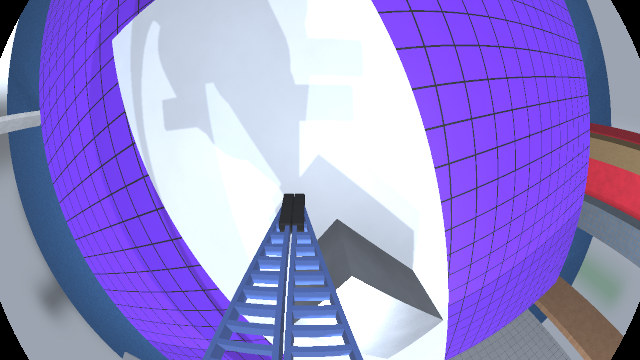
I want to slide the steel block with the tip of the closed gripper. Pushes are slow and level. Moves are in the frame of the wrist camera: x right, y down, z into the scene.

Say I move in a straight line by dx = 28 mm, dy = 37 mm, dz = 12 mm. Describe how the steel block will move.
It slides along with almost no turn.

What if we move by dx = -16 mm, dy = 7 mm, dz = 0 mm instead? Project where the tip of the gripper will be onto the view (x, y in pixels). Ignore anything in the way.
(271, 208)

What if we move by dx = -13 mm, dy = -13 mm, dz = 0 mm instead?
(275, 179)
